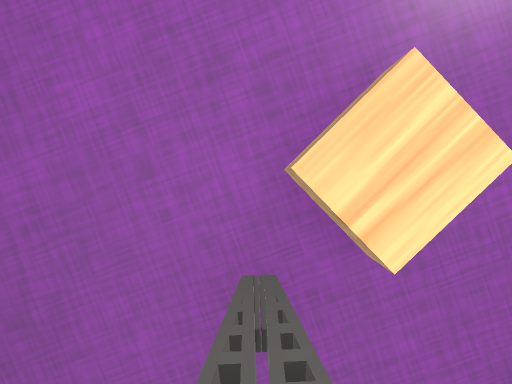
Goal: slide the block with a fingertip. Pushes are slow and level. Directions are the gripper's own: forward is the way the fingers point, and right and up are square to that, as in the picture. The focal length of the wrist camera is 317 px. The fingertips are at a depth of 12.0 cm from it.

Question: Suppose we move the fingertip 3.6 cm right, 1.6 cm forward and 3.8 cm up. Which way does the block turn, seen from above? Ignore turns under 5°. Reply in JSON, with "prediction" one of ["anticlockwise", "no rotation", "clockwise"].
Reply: {"prediction": "clockwise"}

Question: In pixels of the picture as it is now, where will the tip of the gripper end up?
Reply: (352, 173)

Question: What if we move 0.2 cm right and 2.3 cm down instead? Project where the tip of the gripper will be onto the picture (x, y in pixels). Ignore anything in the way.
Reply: (266, 328)
